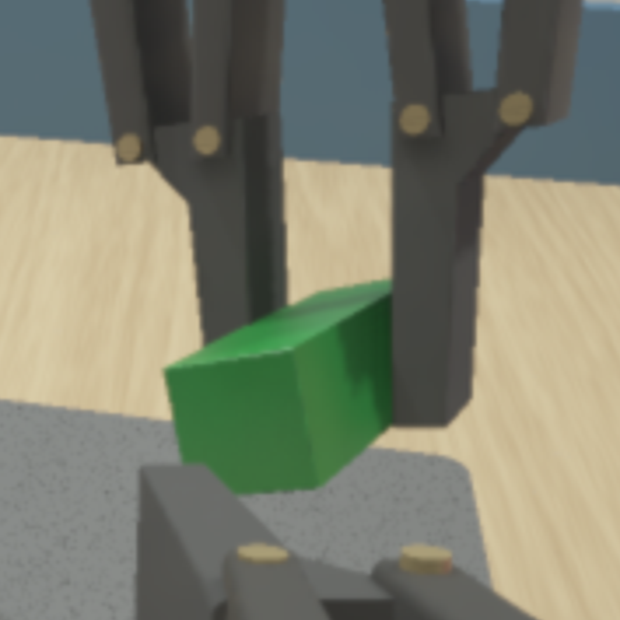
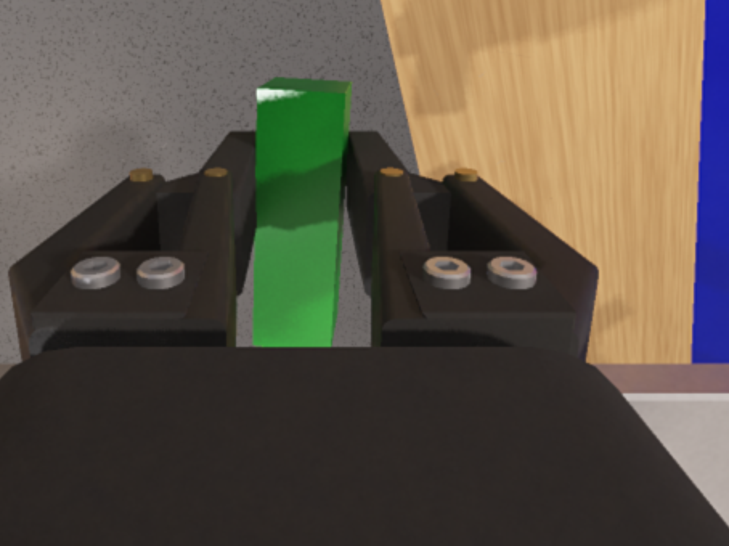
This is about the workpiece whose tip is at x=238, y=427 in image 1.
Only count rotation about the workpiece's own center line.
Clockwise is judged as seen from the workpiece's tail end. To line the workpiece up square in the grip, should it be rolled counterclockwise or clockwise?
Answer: Counterclockwise
